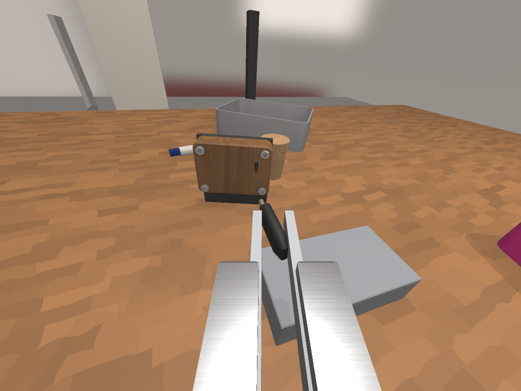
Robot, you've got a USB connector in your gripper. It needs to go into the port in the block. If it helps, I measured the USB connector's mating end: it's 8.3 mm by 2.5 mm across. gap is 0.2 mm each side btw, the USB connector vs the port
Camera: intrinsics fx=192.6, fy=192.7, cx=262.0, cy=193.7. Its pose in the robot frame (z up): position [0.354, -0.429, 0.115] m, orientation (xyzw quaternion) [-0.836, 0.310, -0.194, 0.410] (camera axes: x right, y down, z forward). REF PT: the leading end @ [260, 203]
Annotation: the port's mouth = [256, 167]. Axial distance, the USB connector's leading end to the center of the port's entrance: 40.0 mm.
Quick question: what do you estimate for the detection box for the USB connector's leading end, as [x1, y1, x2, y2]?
[258, 198, 262, 209]
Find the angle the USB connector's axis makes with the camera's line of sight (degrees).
47°
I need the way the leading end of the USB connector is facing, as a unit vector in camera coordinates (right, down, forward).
[-0.32, -0.63, 0.71]
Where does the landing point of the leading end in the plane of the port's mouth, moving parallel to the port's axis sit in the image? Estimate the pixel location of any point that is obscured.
[261, 170]
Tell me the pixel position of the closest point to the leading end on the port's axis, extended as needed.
[254, 200]
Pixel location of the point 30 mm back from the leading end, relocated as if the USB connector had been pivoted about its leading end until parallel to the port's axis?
[260, 245]
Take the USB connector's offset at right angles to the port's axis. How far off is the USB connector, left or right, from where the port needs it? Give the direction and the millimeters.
4 mm right
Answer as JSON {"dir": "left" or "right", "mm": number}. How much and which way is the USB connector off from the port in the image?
{"dir": "right", "mm": 4}
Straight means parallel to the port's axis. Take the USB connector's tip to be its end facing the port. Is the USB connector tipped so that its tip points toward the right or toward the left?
Its tip points toward the left.
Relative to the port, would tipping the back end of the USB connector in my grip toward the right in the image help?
No
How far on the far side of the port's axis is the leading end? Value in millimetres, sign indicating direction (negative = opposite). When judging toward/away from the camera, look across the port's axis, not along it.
2
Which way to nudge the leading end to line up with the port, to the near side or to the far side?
Near side
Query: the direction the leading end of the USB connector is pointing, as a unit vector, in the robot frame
[0.40, 0.91, 0.07]
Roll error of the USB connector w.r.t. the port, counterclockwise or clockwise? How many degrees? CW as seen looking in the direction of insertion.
Counterclockwise, 4°
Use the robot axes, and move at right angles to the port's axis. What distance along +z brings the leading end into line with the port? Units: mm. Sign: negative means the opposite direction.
2
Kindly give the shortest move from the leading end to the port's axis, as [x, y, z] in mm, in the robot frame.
[-2.8, 2.6, 2.3]
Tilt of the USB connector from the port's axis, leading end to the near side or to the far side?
Near side
